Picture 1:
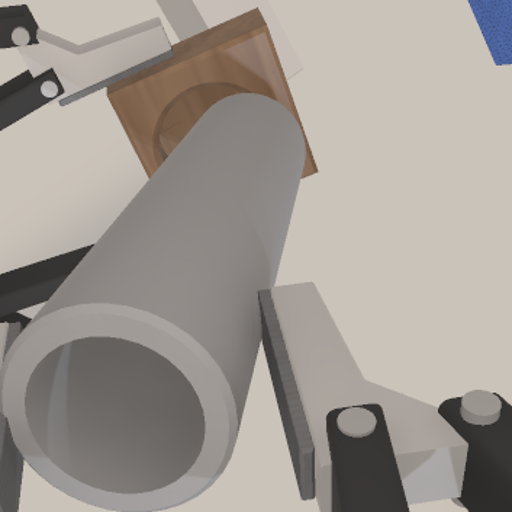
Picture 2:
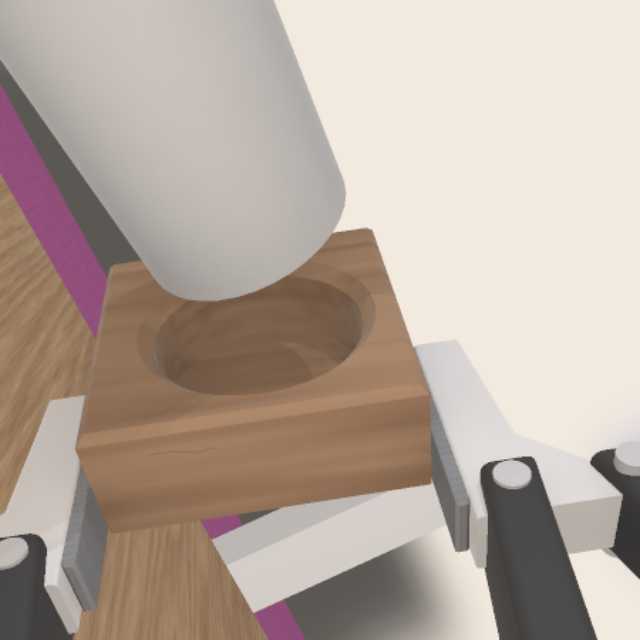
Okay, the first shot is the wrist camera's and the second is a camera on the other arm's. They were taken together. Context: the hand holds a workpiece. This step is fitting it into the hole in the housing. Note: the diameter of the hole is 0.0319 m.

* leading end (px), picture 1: (248, 152)
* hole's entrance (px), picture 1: (215, 144)
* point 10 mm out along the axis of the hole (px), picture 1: (219, 158)
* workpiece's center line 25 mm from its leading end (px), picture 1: (235, 177)
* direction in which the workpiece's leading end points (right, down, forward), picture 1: [0.14, -0.46, 0.87]
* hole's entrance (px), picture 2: (256, 319)
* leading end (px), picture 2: (244, 221)
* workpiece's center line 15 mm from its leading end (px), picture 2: (199, 136)
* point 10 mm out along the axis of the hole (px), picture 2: (245, 260)
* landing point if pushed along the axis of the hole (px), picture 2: (257, 290)
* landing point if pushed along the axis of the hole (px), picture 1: (242, 134)
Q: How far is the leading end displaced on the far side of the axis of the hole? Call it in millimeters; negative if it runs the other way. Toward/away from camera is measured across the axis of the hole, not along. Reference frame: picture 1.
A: -0.3
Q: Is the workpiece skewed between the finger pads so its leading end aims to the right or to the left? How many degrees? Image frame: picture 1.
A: 14.3° right
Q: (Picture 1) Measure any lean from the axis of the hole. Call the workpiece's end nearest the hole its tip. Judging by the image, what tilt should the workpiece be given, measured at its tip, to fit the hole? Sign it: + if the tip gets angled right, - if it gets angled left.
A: -12.0°
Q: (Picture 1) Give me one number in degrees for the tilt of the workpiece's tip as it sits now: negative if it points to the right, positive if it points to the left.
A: -12.0°
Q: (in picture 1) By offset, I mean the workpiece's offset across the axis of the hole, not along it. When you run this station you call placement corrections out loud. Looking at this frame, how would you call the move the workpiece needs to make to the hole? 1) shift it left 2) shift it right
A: 1
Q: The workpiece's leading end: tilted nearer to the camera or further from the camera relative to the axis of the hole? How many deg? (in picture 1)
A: 13.8° further
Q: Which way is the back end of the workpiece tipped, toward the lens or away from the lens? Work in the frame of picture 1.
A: Toward the lens
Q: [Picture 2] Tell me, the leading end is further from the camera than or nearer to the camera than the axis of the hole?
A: further
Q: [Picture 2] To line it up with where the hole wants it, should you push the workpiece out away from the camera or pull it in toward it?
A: Pull in
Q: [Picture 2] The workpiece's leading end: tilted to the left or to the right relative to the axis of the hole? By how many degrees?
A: 15.2° right
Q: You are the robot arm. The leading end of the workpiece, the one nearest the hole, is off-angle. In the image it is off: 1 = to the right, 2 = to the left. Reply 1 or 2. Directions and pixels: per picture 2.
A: 1
